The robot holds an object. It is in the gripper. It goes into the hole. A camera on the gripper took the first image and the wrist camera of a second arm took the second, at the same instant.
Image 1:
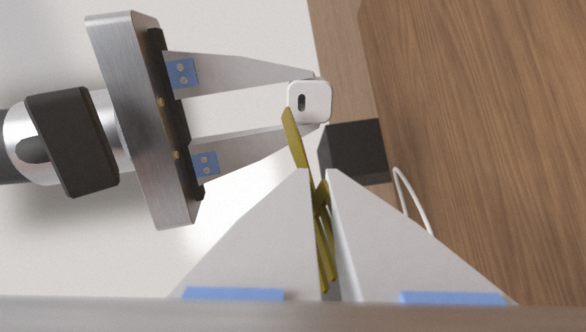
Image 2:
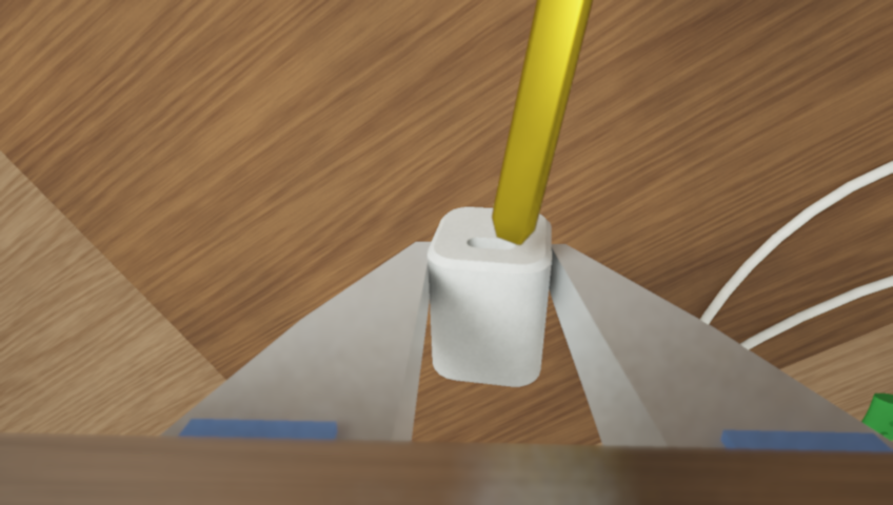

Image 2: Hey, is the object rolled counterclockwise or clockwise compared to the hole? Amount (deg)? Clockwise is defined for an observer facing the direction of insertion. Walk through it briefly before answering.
Across its leading end, its midline runs from (496, 235) to (521, 245)
Matched to the hole, that would run from (494, 237) to (523, 243)
So it's rolled about 24° clockwise
=> 24 degrees clockwise

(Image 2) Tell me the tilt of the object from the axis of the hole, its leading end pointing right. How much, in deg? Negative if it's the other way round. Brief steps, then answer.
Leading end at (508, 240)
30 mm back along its center line: (542, 95)
If it were straight, that would be at (515, 95)
The difference has a component of 27.6 px right
At about 5.43 px/mm, that's 27.6 / 5.43 = 5.1 mm
Its tail end leans asin(5.1 / 30) = 10° that way, so its leading end points left
=> -10

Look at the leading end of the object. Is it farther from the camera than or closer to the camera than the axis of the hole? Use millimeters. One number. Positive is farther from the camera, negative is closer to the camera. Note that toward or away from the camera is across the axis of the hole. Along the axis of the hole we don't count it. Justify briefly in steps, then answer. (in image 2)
Leading end at (508, 240), hole at (490, 243)
Gap along the axis ≈ 7.1 mm
Pushed straight in, it lands at (507, 268)
Its miss has a component of 24.8 px closer to the camera
Scale that way ≈ 2.17 px/mm
Offset = 24.8 / 2.17 = 11.4 mm
=> -11.4

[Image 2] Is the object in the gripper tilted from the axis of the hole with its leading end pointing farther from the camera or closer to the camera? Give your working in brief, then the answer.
If it were straight, the object would be seen about 62° from end-on
It's seen about 70° from end-on
Its tail end leans 70 - 62 = 8° farther from the camera, so its leading end points closer to the camera
=> Closer

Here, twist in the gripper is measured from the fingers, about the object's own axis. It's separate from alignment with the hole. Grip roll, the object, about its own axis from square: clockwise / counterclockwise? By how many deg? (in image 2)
25 degrees clockwise

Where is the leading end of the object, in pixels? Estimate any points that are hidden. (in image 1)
(284, 111)

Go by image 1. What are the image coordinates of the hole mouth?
(301, 102)

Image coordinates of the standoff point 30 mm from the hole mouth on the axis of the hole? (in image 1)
(302, 110)

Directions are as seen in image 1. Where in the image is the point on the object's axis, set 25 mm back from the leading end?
(289, 125)

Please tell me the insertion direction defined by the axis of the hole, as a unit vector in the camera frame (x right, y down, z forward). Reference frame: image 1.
[0.01, -0.34, 0.94]

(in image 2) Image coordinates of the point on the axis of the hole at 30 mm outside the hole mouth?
(494, 118)

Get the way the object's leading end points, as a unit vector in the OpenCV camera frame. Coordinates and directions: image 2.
[-0.17, 0.91, 0.38]

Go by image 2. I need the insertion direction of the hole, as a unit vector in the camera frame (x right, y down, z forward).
[0.02, 0.87, 0.50]

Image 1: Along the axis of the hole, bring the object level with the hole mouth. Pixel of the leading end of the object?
(285, 109)

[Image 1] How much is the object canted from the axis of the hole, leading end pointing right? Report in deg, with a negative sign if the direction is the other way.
-9

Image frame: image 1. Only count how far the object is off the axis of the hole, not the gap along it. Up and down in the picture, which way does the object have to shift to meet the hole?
Up
